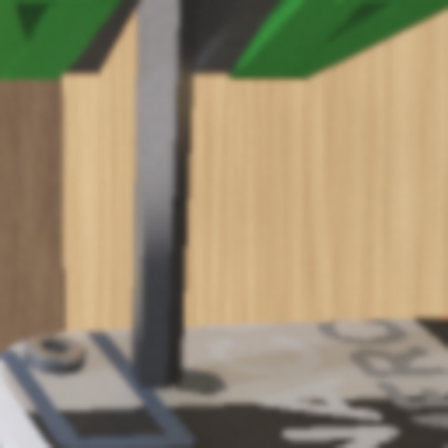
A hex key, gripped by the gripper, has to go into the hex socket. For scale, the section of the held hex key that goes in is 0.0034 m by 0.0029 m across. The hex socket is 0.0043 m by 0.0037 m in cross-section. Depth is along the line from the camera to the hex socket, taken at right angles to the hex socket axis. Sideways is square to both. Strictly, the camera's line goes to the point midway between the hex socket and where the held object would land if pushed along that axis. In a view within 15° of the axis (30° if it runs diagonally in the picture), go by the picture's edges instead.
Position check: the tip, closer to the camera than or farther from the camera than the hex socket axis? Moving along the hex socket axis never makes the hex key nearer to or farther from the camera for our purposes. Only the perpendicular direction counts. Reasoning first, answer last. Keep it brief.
Tip at (156, 378), hex socket at (196, 381)
Gap along the axis ≈ 0.5 mm
Pushed straight in, it lands at (155, 384)
Its miss has a component of 9.7 px closer to the camera
Scale that way ≈ 6.58 px/mm
Offset = 9.7 / 6.58 = 1.5 mm
=> closer

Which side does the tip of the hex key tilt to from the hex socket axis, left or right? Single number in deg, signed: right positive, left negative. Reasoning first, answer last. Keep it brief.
Tip at (156, 378)
20 mm back along its center line: (163, 137)
If it were straight, that would be at (207, 109)
The difference has a component of 37.1 px left
At about 17.01 px/mm, that's 37.1 / 17.01 = 2.2 mm
Its rear end leans asin(2.2 / 20) = 6° that way, so its tip points right
=> 6

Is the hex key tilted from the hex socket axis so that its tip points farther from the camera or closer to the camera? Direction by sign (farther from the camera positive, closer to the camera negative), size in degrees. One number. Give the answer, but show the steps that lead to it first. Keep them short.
If it were straight, the hex key would be seen about 63° from end-on
It's seen about 50° from end-on
Its rear end leans 63 - 50 = 13° closer to the camera, so its tip points farther from the camera
=> 13

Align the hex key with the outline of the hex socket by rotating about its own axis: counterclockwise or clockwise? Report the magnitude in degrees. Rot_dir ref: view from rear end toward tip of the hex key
Hard to tell from this view: probably between 20° clockwise and 11° counterclockwise. A closer look or another angle would help.
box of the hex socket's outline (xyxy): [165, 367, 228, 395]
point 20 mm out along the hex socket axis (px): (250, 114)
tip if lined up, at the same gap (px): (197, 375)
